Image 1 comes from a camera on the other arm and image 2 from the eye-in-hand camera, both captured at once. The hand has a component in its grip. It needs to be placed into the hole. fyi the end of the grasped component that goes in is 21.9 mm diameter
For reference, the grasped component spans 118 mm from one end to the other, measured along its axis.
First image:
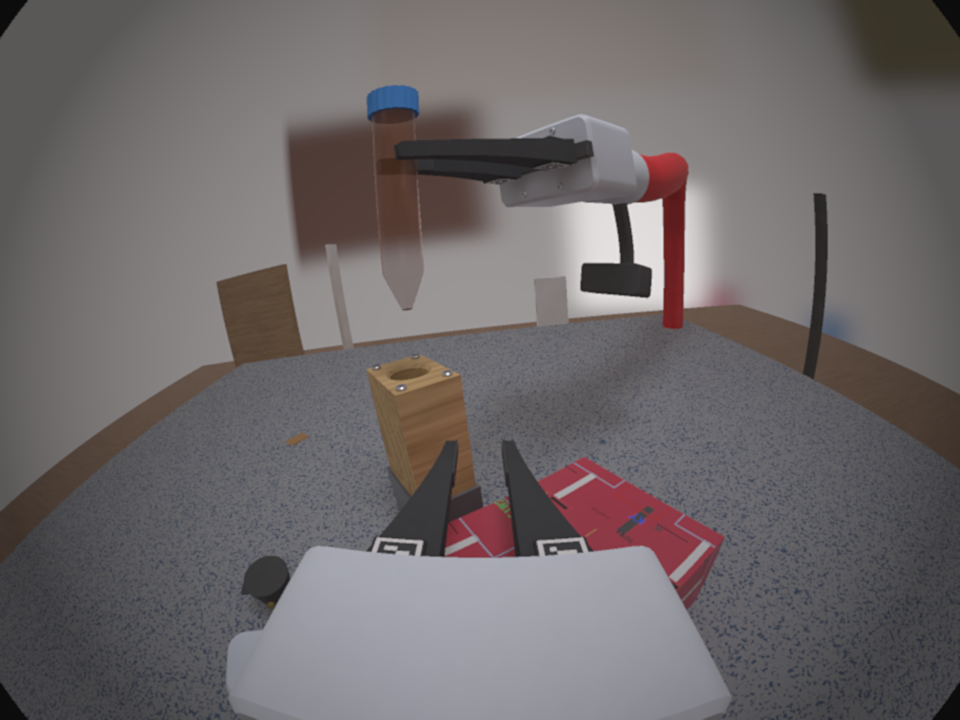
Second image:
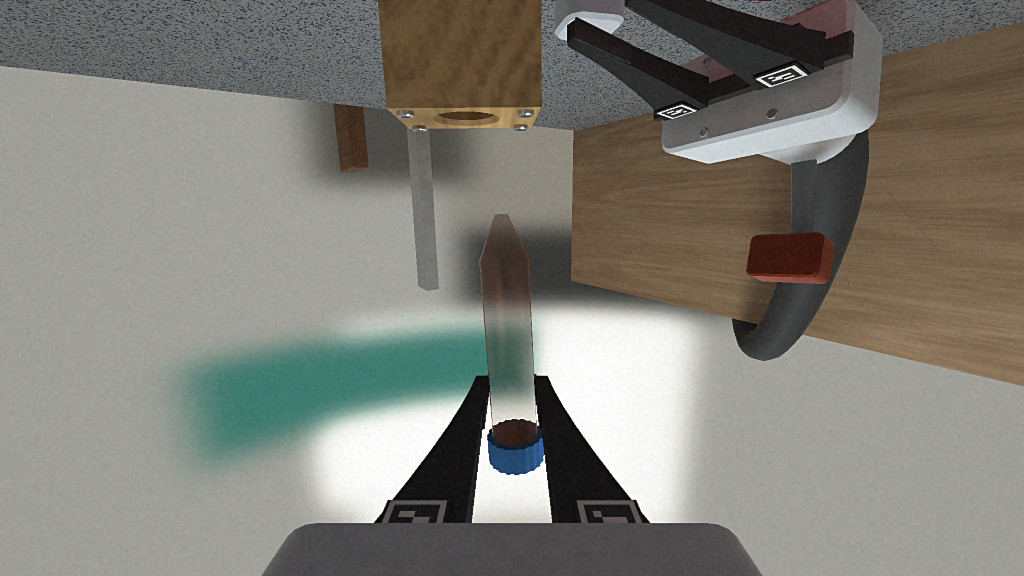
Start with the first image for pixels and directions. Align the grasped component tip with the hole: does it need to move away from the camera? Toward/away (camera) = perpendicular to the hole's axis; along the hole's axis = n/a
yes
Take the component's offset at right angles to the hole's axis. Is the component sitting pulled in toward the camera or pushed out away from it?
Pulled in toward the camera, 12.5 mm.
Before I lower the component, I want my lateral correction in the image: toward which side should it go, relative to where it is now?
The left.
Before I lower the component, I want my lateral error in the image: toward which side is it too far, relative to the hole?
The right.
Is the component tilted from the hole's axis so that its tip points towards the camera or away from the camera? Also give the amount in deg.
away, 1.6°
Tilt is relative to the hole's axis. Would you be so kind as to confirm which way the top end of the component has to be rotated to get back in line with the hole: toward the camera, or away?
Away
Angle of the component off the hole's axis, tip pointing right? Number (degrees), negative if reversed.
-2.4
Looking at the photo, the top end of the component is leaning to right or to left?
right
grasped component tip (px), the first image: (407, 309)
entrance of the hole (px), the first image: (408, 371)
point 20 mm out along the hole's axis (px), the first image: (403, 339)
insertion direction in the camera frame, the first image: [0.10, 0.94, 0.32]
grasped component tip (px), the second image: (501, 214)
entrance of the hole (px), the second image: (466, 119)
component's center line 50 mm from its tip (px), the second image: (508, 324)
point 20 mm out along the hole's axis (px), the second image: (468, 169)
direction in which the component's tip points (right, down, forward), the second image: [-0.06, -0.98, -0.19]
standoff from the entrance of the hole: 38.6 mm
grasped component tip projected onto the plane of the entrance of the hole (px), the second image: (498, 118)
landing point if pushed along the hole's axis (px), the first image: (418, 377)
